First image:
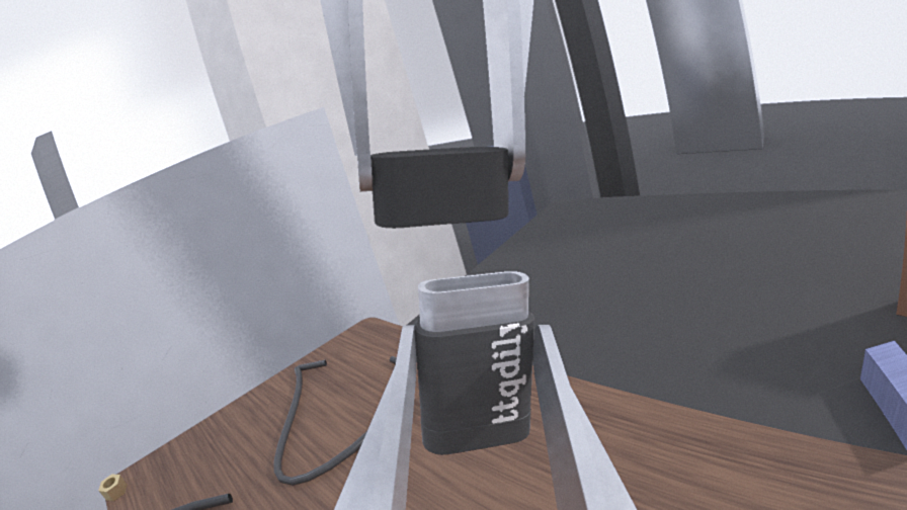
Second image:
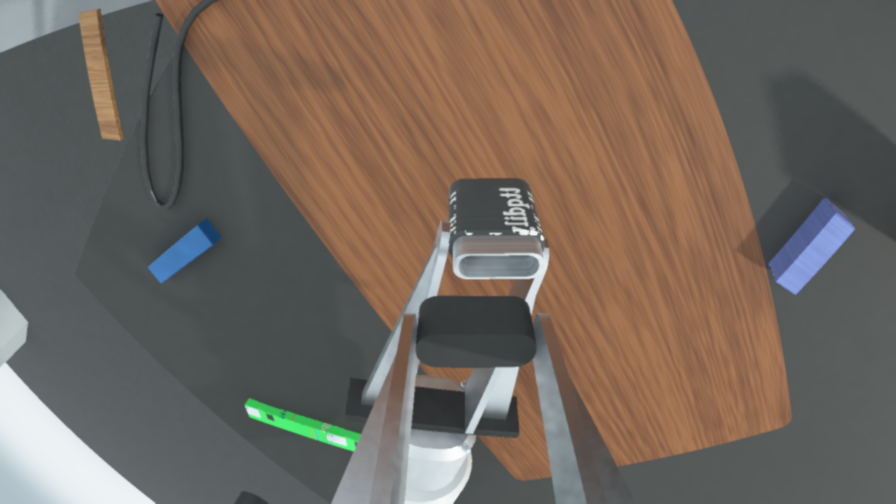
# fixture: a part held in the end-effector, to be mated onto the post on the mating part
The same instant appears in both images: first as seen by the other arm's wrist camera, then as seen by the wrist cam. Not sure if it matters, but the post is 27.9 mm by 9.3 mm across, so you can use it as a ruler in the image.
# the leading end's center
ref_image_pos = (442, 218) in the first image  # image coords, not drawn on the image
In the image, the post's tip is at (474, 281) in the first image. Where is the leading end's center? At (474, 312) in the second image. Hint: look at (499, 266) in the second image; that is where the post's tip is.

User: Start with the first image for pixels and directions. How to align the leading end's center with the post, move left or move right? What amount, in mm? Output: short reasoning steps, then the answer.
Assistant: Leading end at (442, 218), post at (474, 281)
Gap along the axis ≈ 17.5 mm
Pushed straight on, it lands at (444, 289)
Its miss has a component of 29.5 px left
Scale that way ≈ 4.12 px/mm
Offset = 29.5 / 4.12 = 7.2 mm
Final answer: right, 7.2 mm
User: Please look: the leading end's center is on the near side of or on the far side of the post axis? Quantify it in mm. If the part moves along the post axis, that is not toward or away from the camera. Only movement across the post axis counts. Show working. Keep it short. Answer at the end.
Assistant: The first image: leading end at (442, 218), post at (474, 281)
The second image: leading end at (474, 312), post at (499, 266)
Let g be the gap along the axis, d the offset away from the first image's camera, and s the offset to the right in the first image
s ≈ -7.2 mm
In the first image it looks 14.6 mm out along the axis: 0.93 g + 0.36 d + 0.01 s = 14.6
In the second image it looks 11.7 mm out along the axis: 0.59 g - 0.76 d + 0.28 s = 11.7
Solving: g = 17.5 mm, d = -4.5 mm
Final answer: near side, 4.5 mm
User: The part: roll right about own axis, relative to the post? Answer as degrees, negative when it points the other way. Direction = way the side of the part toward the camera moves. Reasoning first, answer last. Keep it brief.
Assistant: Across its leading end, its midline runs from (374, 223) to (506, 213)
Matched to the post, that would run from (374, 224) to (506, 213)
So it's rolled about 1° left
Final answer: -1
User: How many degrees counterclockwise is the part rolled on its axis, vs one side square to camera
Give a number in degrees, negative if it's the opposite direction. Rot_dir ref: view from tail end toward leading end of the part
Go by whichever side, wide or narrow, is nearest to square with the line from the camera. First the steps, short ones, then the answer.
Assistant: Across its leading end, its midline runs from (374, 223) to (506, 213)
Square to the camera, that would run from (375, 221) to (508, 215)
So it's rolled about 9° counterclockwise
Final answer: 9
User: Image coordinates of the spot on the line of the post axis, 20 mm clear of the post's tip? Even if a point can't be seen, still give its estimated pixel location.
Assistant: (472, 202)
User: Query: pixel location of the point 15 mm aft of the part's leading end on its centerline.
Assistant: (439, 152)
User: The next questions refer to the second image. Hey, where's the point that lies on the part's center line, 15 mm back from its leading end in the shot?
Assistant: (476, 350)
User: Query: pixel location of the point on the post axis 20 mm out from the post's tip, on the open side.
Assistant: (504, 309)
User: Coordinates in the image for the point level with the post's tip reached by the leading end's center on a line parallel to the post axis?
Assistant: (472, 274)
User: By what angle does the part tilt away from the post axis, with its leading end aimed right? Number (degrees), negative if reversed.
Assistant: 0
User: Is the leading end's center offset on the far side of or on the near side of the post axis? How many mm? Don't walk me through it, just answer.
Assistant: far side, 2.1 mm
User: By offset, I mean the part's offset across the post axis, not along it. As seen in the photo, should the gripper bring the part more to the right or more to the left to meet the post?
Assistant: It should bring it more to the right.
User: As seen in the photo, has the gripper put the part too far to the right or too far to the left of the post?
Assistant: It has put it too far to the left.
